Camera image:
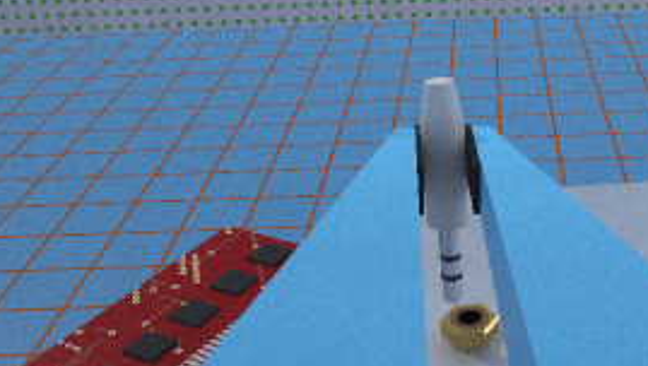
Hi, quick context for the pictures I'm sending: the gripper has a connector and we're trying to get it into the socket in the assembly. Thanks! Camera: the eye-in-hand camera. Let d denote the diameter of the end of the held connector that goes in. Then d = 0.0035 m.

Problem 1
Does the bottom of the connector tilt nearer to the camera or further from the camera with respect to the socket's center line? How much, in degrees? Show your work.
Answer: If it were straight, the connector would be seen about 56° from end-on
It's seen about 63° from end-on
Its upper end leans 63 - 56 = 7° further from the camera, so its bottom points nearer to the camera
So: nearer, 7°

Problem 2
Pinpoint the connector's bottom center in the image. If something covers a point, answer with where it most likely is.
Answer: [453, 299]

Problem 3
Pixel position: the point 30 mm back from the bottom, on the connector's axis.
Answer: [442, 129]

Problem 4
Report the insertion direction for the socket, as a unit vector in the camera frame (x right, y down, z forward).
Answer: [0.04, 0.91, 0.41]

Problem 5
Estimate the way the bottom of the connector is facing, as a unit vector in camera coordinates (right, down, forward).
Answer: [0.05, 0.95, 0.30]

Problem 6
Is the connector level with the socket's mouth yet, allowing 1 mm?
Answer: no

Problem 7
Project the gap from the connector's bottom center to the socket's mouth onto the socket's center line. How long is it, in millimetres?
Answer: 4.5 mm

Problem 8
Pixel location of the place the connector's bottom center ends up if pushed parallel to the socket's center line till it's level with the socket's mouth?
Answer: [454, 321]

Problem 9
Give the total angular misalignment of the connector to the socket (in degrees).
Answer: 7°
